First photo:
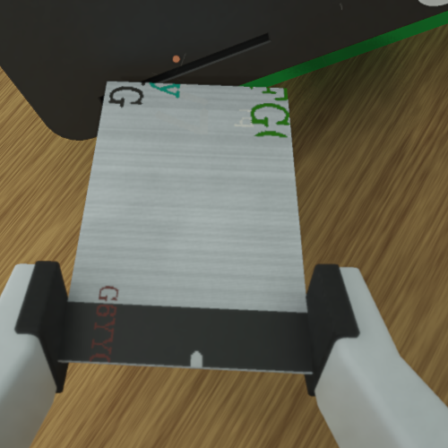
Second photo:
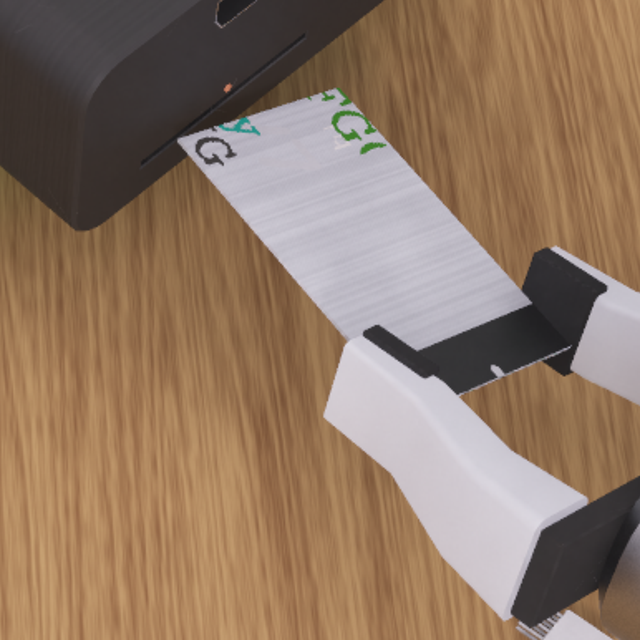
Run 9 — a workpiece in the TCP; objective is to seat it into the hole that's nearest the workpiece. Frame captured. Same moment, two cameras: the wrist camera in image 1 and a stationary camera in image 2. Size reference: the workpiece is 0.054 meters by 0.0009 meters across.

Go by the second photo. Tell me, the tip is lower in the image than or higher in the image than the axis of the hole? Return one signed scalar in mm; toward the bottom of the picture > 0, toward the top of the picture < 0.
-2.4

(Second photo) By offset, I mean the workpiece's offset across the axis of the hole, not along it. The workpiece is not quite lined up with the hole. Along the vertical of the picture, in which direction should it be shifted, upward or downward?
Downward

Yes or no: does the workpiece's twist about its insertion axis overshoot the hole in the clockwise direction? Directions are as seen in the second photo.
Yes

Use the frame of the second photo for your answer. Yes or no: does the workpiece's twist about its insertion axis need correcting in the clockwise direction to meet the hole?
No

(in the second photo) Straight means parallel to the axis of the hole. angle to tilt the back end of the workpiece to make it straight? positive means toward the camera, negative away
-2°

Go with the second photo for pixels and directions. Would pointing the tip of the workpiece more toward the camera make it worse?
No

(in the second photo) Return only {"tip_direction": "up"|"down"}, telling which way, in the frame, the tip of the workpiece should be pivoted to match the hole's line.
{"tip_direction": "down"}

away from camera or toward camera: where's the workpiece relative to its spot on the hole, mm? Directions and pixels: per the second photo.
away from camera, 3.3 mm

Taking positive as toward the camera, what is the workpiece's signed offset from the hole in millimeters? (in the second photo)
-3.3 mm
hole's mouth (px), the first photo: (181, 70)
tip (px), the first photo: (196, 85)
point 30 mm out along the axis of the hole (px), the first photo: (190, 135)
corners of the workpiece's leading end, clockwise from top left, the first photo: (111, 81), (282, 87), (281, 90), (112, 83)
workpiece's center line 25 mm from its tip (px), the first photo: (193, 148)
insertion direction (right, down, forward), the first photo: [-0.08, -0.82, 0.57]
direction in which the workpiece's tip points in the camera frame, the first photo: [0.05, -0.87, 0.48]
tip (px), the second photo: (259, 113)
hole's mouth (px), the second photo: (225, 98)
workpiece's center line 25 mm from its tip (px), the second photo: (324, 188)
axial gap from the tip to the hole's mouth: 7.7 mm
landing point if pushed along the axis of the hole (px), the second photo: (235, 94)
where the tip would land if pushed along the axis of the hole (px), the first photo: (194, 70)

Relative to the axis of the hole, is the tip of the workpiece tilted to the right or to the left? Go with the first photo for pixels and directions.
right

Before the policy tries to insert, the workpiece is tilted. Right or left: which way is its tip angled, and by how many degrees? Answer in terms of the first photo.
Right, 8 degrees
